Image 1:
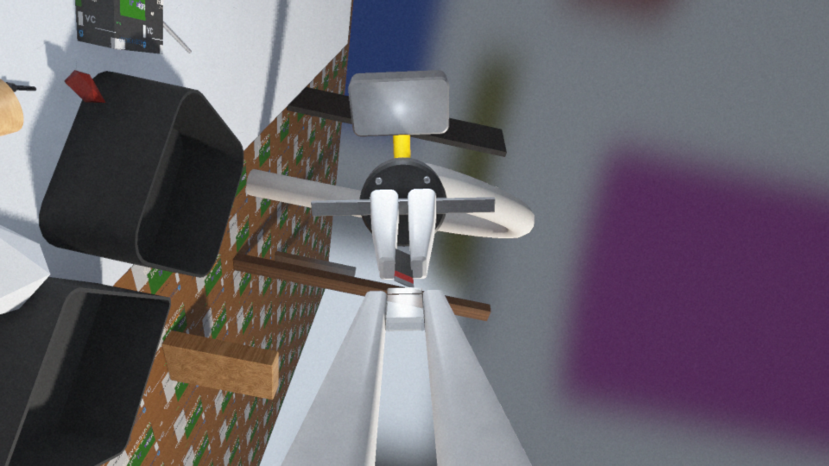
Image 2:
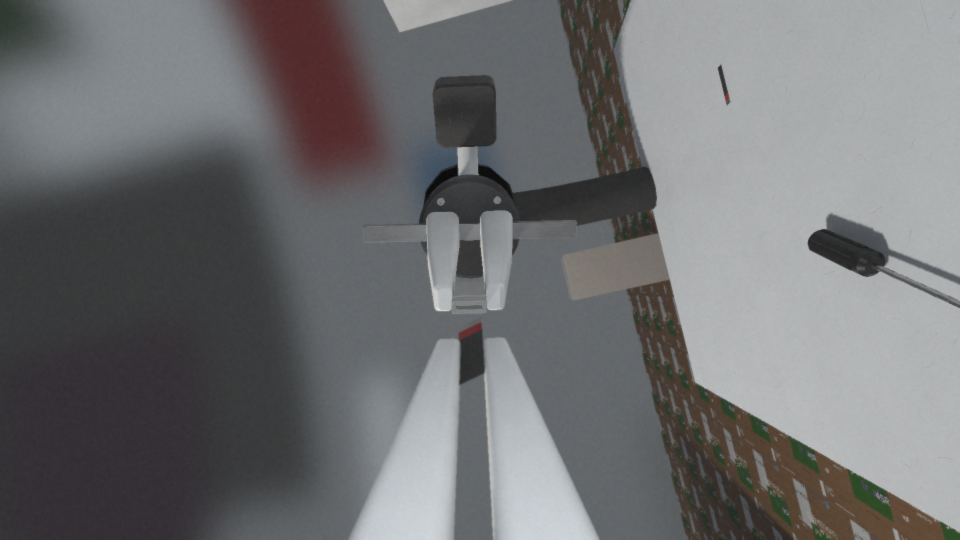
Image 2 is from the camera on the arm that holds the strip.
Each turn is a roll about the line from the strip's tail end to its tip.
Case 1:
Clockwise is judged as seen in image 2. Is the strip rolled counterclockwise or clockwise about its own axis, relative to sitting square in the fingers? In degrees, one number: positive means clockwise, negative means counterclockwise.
-26
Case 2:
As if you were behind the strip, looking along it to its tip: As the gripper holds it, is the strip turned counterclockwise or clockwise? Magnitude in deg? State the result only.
Counterclockwise, 26°
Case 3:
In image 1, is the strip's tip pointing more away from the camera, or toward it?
Toward
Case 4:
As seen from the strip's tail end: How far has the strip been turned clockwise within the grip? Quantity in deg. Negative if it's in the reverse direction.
-26
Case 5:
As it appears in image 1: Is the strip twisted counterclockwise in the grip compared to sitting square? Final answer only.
No
